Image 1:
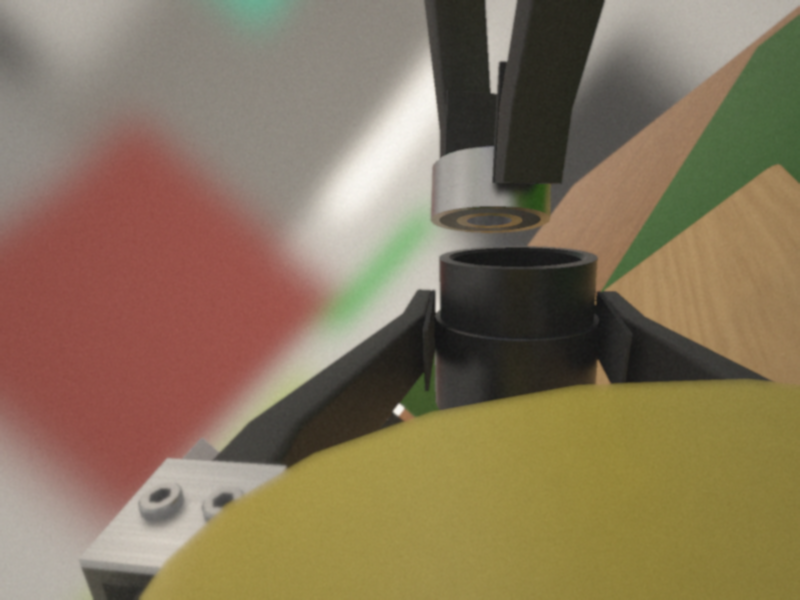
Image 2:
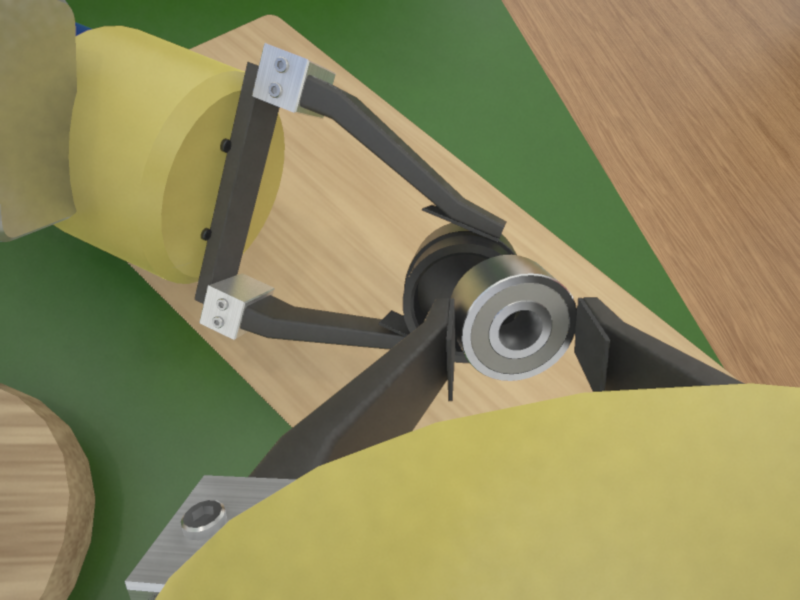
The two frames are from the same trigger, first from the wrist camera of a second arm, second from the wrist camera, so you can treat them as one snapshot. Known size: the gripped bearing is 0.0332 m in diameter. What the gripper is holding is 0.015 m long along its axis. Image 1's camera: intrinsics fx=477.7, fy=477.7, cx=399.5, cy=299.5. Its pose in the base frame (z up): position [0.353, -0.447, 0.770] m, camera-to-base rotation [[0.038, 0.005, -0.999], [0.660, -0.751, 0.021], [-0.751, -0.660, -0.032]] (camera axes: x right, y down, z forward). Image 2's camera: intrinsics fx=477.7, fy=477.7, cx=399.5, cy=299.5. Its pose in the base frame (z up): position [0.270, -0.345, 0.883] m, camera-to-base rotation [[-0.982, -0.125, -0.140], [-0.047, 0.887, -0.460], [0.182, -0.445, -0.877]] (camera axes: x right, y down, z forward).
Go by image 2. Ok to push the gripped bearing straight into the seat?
Not yet. Swing the gripped bearing's tail end 14.4 degrees left and 9.8 degrees to the near side, pivoting on its leading end. Move the gripped bearing 11.5 mm left and 1.3 mm to the far side. Then push it straight in.
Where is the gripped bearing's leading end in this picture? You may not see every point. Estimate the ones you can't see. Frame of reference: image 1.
x=489, y=220
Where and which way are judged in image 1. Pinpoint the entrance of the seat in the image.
x=515, y=255
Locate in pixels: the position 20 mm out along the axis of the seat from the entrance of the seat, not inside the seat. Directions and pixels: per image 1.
x=517, y=178
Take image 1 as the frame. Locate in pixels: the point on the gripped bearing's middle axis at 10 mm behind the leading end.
x=489, y=186
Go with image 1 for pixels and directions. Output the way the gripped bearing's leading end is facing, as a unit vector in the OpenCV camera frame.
[-0.03, 1.00, -0.06]
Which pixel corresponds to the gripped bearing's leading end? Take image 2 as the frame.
x=502, y=306
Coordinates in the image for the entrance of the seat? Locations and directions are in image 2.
x=464, y=305
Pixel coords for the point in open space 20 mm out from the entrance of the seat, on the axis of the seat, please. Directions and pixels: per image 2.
x=464, y=327
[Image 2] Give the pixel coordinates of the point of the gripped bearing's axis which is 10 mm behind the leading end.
x=513, y=321
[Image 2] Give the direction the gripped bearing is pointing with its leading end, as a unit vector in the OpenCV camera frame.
[-0.14, -0.41, 0.90]
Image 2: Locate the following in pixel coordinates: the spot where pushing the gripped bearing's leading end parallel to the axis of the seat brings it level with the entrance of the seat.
x=500, y=298
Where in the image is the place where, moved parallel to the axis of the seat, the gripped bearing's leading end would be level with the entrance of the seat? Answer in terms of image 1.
x=488, y=251
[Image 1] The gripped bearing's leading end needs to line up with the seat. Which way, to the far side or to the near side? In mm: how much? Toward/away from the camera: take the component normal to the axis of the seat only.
9.1 mm to the near side
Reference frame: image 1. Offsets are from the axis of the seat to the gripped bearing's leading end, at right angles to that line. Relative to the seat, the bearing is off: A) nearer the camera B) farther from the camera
B
